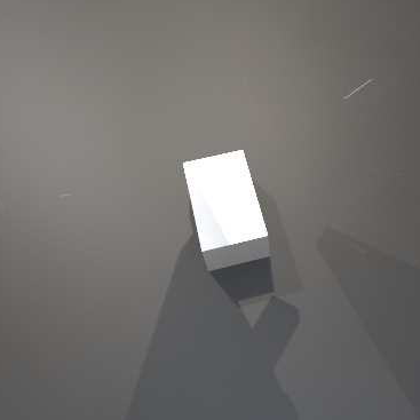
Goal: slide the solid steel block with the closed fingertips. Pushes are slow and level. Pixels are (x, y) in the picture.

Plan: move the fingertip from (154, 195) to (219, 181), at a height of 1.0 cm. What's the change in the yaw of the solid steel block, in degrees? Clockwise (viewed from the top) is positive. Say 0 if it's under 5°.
35
